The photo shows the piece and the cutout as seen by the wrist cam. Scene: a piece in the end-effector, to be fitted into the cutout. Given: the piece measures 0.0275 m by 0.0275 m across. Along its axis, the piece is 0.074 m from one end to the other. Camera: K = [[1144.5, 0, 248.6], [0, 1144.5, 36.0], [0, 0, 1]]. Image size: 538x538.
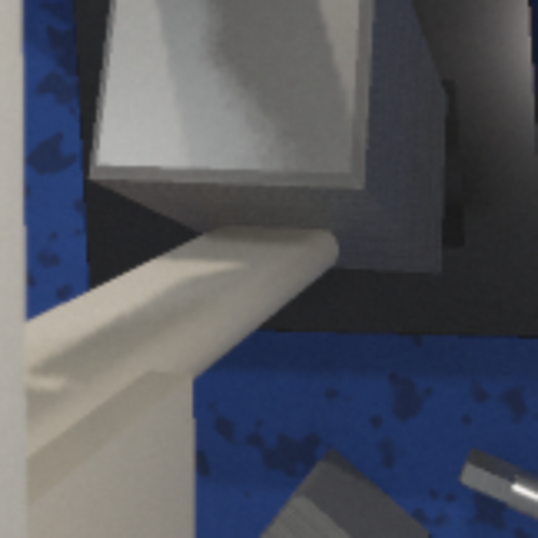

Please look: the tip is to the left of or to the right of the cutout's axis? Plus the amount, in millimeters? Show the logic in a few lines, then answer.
Tip at (356, 181), cutout at (377, 164)
Gap along the axis ≈ 23.7 mm
Pushed straight in, it lands at (386, 164)
Its miss has a component of 8.4 px to the right
Scale that way ≈ 5.56 px/mm
Offset = 8.4 / 5.56 = 1.5 mm
Answer: 1.5 mm right
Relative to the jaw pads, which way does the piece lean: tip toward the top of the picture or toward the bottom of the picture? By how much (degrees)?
18° down
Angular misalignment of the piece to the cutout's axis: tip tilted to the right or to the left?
Left
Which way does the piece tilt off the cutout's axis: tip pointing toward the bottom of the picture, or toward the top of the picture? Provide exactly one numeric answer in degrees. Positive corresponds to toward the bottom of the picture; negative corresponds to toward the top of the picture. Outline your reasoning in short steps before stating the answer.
Tip at (356, 181)
50 mm back along its center line: (285, 103)
If it were straight, that would be at (260, 236)
The difference has a component of 131.7 px toward the top of the picture
At about 8.55 px/mm, that's 131.7 / 8.55 = 15.4 mm
Its rear end leans asin(15.4 / 50) = 18° that way, so its tip points toward the bottom of the picture
Answer: 18
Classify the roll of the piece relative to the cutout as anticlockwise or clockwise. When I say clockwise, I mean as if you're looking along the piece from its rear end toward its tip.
Clockwise
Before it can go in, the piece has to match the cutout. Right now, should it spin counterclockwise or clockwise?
counterclockwise
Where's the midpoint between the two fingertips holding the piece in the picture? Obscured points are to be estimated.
(273, 81)
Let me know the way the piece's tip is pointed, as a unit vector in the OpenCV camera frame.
[0.25, 0.30, 0.92]
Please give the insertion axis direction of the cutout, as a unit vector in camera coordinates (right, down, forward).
[0.31, -0.01, 0.95]
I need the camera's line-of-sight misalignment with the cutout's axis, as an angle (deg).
14
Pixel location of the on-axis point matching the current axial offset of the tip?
(347, 181)
